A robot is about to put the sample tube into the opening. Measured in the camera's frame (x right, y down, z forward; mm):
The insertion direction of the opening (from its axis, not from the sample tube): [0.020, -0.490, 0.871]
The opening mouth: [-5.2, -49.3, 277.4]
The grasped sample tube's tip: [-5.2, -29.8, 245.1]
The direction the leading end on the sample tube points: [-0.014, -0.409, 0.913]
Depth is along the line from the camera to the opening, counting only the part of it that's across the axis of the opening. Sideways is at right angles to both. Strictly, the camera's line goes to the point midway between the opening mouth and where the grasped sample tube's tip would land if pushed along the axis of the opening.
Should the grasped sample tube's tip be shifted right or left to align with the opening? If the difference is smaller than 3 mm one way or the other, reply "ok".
ok

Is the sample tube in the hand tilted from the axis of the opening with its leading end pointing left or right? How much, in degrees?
1 degree left

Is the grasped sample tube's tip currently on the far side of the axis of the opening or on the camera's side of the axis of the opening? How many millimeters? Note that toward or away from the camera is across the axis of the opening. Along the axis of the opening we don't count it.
1 mm to the far side

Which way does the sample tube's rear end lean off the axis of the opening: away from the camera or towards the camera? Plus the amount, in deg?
5 degrees towards
